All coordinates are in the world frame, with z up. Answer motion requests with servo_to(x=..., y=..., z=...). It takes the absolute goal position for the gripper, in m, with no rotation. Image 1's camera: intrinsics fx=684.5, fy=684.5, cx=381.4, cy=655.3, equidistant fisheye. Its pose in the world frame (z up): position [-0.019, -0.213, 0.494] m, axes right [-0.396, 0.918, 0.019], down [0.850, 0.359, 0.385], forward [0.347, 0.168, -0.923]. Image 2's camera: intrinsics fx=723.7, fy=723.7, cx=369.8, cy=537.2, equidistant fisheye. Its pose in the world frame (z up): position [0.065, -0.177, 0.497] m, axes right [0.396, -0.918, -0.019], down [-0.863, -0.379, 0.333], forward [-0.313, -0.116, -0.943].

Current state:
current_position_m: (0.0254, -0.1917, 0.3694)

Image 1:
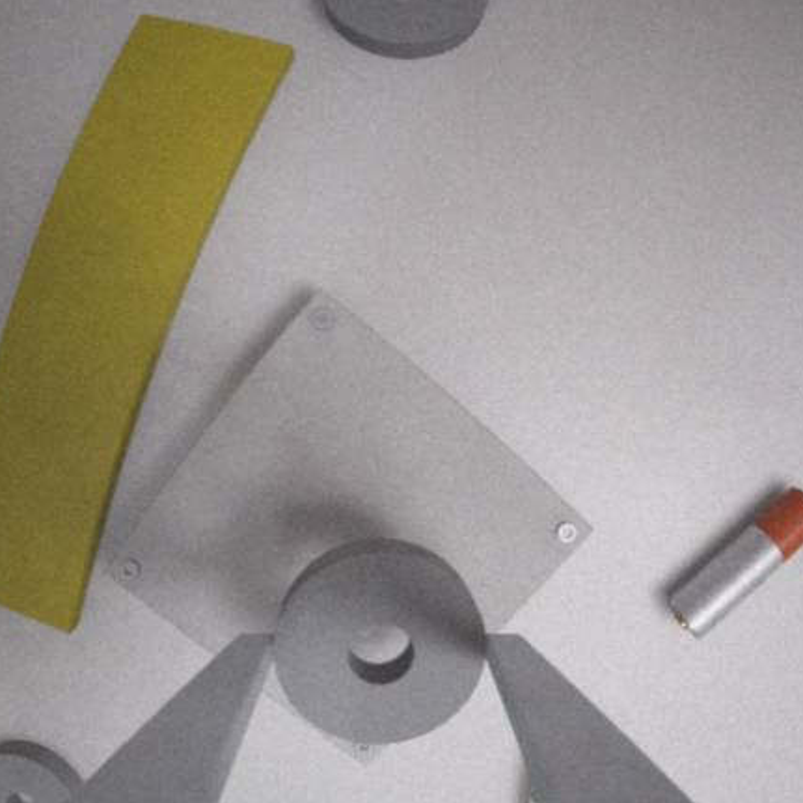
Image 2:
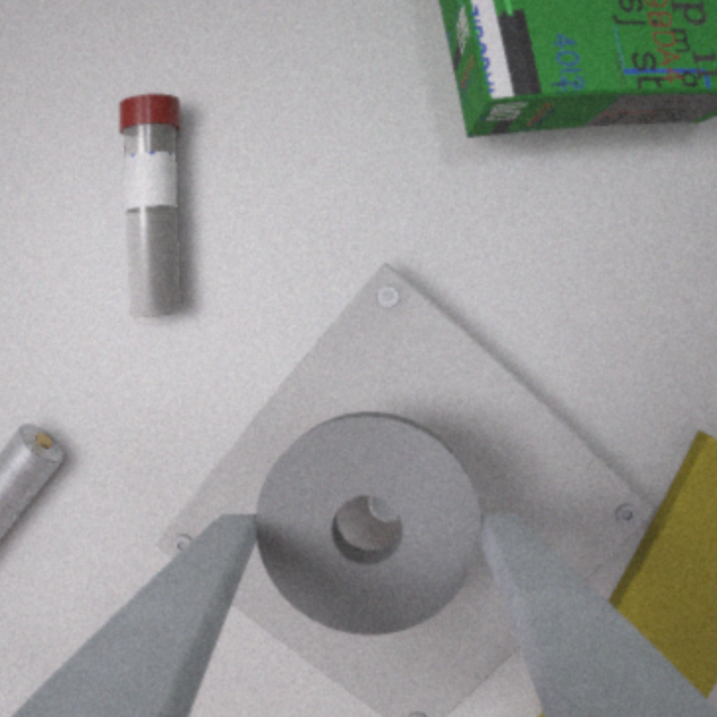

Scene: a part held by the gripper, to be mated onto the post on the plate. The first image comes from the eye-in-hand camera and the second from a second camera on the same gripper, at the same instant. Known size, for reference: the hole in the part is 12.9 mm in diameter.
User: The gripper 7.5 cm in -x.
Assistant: servo_to(x=-0.0496, y=-0.1917, z=0.3694)
